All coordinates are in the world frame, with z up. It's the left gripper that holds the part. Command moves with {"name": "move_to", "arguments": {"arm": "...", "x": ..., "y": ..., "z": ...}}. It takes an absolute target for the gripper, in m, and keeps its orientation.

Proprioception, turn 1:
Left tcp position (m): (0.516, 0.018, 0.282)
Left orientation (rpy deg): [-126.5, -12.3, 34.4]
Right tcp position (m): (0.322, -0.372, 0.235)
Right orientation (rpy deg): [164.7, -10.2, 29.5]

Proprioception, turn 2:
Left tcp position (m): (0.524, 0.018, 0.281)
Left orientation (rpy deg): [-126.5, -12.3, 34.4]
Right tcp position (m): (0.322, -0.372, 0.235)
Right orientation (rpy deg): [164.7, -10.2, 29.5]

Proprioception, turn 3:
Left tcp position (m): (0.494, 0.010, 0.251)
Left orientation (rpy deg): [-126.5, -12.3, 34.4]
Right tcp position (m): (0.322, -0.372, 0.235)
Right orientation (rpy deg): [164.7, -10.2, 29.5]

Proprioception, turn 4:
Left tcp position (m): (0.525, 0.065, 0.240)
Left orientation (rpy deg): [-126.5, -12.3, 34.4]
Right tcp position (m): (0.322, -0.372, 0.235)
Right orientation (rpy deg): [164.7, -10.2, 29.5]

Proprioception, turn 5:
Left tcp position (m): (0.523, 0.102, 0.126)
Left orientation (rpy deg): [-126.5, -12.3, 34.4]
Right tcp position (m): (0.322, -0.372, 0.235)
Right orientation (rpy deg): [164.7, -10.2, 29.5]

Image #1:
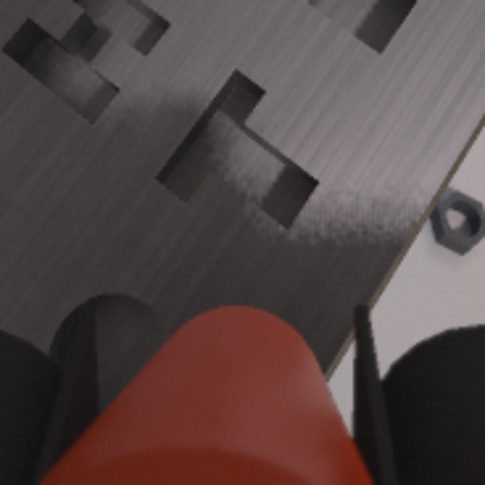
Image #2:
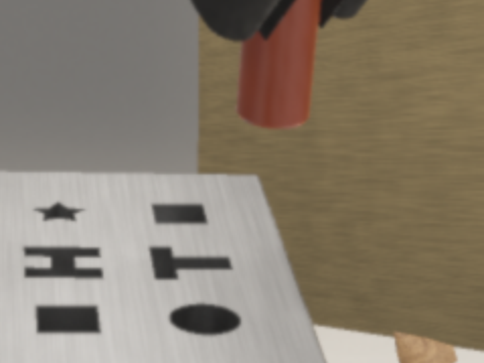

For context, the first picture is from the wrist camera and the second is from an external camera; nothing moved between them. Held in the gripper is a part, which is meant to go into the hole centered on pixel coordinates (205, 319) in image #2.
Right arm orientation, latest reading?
[164.7, -10.2, 29.5]
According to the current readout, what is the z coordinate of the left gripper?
0.126 m
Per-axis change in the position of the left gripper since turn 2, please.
(-0.001, 0.084, -0.155)
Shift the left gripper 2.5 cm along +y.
{"name": "move_to", "arguments": {"arm": "left", "x": 0.523, "y": 0.127, "z": 0.126}}
